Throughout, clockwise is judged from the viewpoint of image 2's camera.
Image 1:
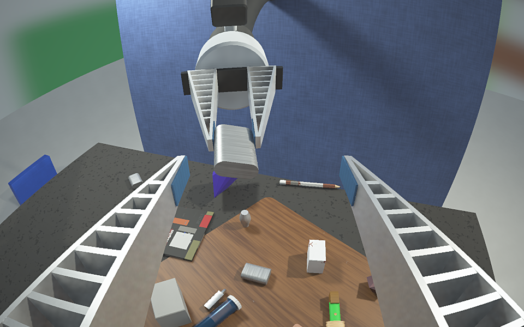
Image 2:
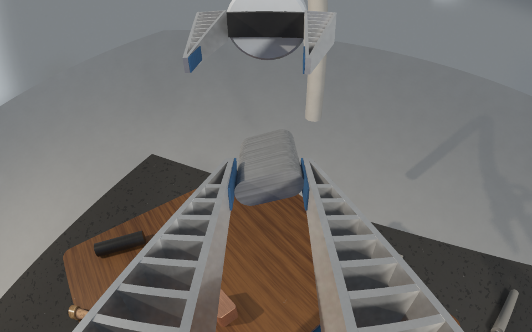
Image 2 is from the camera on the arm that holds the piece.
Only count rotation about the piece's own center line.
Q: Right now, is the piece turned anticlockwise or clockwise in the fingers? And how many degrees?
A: 15° anticlockwise

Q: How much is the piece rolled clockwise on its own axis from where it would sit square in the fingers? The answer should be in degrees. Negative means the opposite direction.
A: -15
